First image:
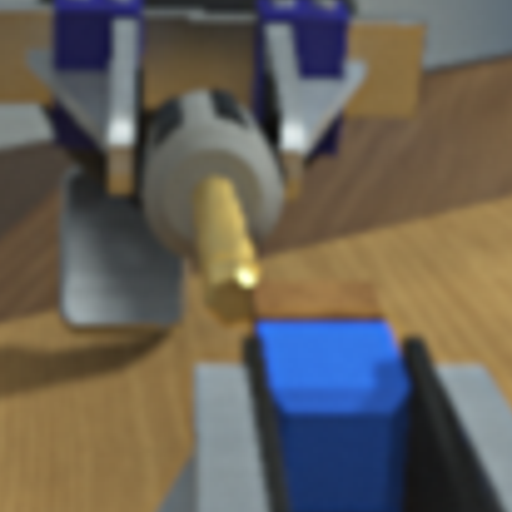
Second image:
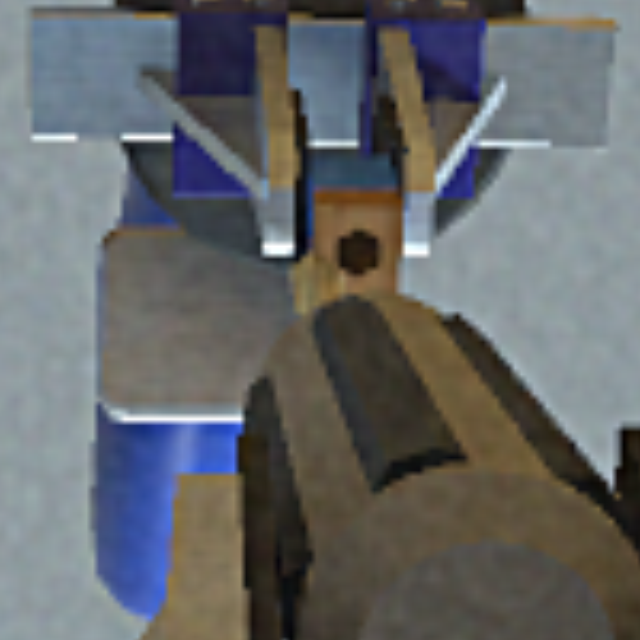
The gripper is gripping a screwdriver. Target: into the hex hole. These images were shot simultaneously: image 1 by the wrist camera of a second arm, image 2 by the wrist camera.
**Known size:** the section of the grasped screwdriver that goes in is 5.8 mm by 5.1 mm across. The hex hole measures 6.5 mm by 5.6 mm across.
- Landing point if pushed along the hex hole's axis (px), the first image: (239, 349)
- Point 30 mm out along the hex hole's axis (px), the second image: (377, 336)
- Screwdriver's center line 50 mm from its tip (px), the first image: (218, 223)
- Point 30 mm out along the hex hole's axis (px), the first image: (285, 232)
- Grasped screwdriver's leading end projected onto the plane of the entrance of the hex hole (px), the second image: (308, 246)
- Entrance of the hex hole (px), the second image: (358, 252)
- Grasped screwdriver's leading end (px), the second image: (312, 277)
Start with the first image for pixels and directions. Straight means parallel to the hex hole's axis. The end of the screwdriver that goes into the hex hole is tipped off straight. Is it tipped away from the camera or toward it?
toward
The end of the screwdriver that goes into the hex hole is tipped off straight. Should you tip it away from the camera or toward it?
away
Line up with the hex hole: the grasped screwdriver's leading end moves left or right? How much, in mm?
Right, 6 mm
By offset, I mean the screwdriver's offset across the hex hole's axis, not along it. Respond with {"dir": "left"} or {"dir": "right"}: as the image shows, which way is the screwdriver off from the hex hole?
{"dir": "left"}
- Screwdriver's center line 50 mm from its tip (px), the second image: (346, 352)
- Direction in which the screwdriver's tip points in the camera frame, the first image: [-0.01, 0.28, -0.96]
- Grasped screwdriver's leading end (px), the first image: (233, 300)
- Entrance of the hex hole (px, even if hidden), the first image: (309, 342)
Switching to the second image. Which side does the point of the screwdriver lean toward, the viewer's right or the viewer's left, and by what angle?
The viewer's left, 3°
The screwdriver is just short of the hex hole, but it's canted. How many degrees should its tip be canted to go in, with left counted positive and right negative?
-3°
